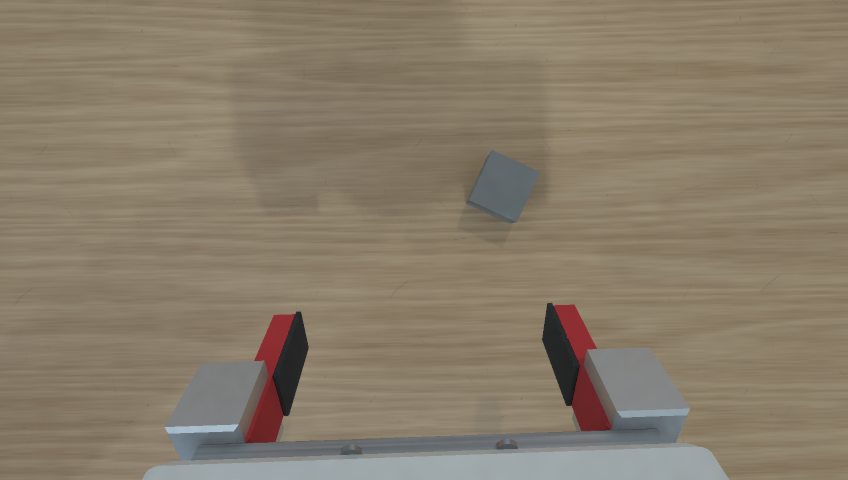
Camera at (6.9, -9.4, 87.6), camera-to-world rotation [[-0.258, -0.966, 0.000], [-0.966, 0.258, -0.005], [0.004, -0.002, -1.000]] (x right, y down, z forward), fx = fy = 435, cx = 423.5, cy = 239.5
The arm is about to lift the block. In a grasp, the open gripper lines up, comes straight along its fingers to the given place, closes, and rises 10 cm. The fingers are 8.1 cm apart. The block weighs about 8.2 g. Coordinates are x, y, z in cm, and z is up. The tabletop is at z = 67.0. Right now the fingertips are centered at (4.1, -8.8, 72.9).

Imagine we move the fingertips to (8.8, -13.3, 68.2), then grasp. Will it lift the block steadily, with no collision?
Yes
